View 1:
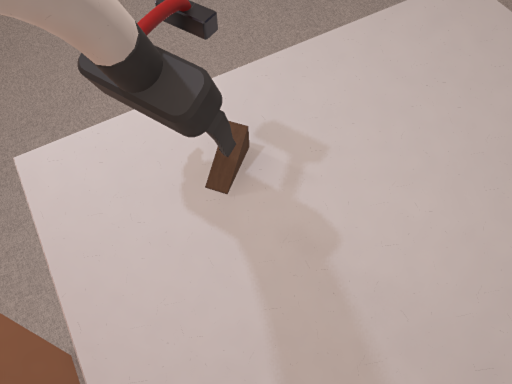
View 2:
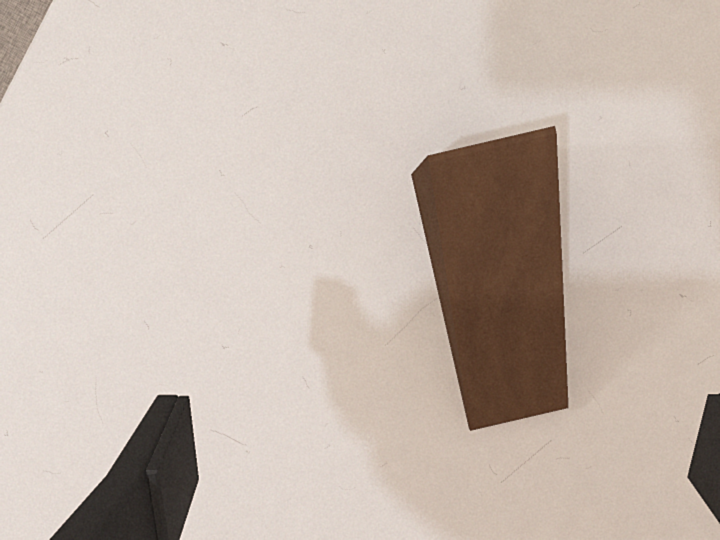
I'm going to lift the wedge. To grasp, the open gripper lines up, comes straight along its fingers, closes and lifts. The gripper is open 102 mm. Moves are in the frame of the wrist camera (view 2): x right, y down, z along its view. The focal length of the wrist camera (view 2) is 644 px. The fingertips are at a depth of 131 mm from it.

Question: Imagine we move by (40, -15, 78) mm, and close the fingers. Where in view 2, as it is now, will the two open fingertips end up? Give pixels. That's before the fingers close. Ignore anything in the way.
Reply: (380, 327) and (694, 326)

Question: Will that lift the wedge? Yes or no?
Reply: Yes
